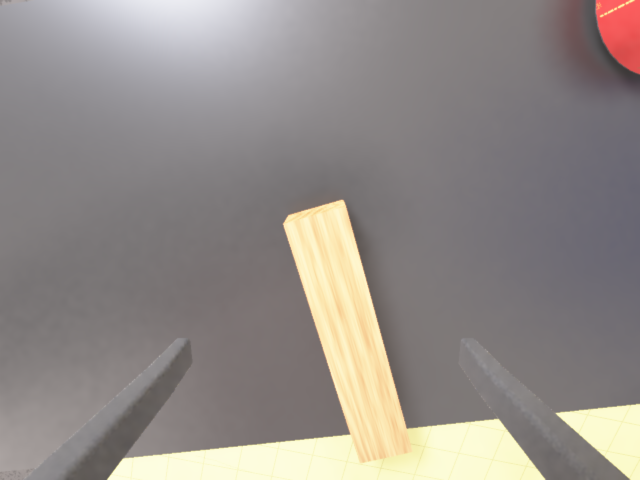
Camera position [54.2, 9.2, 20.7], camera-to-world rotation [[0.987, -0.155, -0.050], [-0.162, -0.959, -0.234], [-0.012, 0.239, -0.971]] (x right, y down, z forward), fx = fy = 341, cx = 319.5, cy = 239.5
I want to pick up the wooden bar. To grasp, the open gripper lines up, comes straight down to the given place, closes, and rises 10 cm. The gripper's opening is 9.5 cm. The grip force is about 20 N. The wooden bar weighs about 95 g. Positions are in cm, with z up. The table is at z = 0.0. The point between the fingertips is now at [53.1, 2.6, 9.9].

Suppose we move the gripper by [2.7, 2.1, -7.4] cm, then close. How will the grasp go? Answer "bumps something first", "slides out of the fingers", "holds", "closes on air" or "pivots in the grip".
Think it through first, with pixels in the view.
Open fingertips: [280, 235] and [454, 234]
Their height above the table: 2.5 cm
Way in: clear.
The fingers overlap it by 0.4 cm from their tips.
Width at the pads: 3.4 cm
Once gripped, the pads press on it about 5° from head-on.
Weight: about 95 g
Center of mass: [351, 335], 6.9 cm horizontally from the middle of where it's gripped
The pads can hold that.
Answer: holds

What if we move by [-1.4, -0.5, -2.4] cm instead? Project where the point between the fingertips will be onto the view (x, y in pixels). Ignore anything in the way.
[294, 334]
